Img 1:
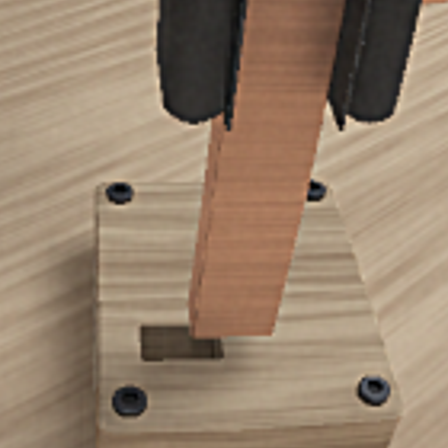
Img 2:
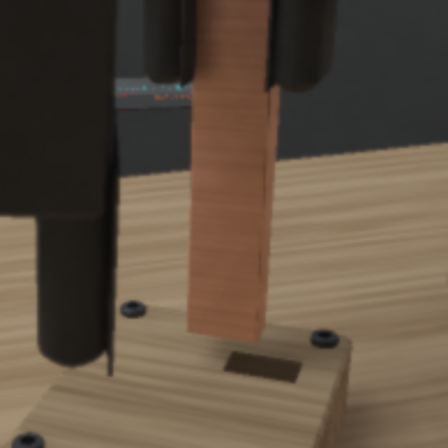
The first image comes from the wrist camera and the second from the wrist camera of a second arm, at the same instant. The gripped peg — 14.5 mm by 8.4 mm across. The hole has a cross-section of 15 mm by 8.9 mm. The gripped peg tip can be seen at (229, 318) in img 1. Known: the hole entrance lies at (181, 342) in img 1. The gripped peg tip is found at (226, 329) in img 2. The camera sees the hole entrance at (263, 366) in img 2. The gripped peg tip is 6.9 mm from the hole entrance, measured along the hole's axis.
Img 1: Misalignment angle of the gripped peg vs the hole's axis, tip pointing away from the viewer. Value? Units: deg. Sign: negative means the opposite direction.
3

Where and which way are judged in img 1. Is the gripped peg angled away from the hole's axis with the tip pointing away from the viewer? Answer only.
Yes

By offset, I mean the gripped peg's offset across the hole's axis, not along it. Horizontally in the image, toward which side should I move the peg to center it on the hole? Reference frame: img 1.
The left.

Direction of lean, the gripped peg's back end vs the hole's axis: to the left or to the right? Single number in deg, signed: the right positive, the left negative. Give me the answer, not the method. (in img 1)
1
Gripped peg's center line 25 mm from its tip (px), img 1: (249, 218)
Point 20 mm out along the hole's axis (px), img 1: (190, 264)
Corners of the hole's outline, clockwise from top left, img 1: (138, 324), (219, 323), (224, 359), (141, 361)
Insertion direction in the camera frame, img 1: [0.00, 0.86, 0.51]
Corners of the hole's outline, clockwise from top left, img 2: (232, 350), (304, 362), (295, 383), (221, 371)
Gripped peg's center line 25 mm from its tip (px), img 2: (231, 213)
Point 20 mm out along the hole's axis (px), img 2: (267, 278)
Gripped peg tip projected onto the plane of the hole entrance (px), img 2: (224, 358)
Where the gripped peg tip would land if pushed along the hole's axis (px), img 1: (225, 343)

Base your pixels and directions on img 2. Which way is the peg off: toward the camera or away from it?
Away from the camera, 2.4 mm.

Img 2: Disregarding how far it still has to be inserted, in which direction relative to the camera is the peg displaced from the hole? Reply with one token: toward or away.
away
